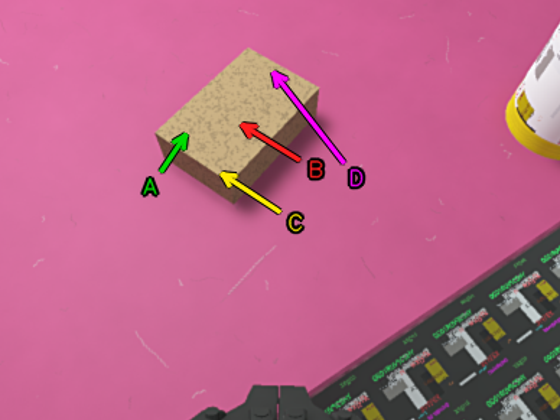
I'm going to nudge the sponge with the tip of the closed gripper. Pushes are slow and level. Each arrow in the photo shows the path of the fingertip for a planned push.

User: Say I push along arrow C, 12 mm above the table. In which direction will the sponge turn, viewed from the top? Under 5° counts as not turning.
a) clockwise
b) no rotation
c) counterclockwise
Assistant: a
